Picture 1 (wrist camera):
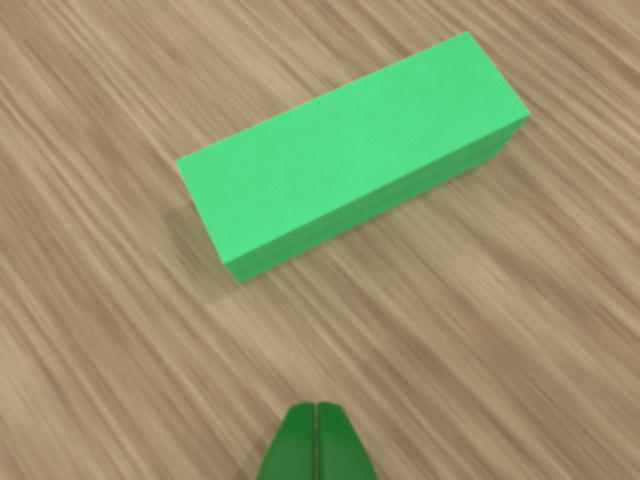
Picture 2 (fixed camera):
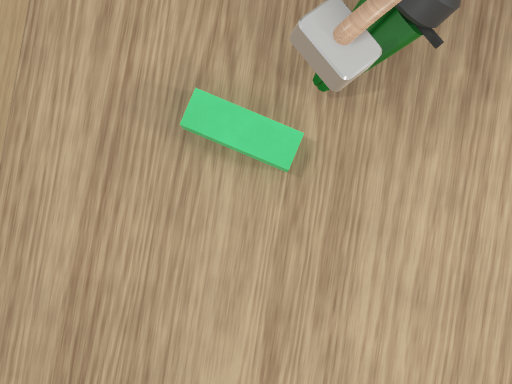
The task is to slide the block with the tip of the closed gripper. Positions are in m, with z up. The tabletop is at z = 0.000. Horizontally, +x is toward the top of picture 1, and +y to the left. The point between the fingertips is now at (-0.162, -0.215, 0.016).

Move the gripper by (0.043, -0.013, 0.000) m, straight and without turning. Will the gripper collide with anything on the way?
No
